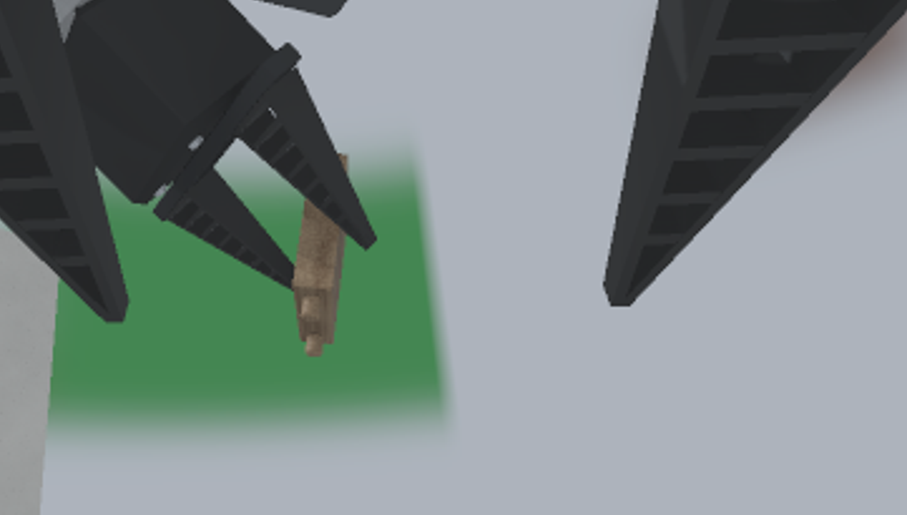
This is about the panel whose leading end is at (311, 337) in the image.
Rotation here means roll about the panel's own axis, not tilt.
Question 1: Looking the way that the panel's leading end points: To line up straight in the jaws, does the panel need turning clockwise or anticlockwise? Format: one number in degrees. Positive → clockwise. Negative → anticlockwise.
-30
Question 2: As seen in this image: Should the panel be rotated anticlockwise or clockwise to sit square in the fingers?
Clockwise
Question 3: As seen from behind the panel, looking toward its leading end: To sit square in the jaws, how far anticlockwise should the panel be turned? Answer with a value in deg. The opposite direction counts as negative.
30
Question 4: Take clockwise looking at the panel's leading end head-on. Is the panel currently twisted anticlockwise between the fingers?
Yes
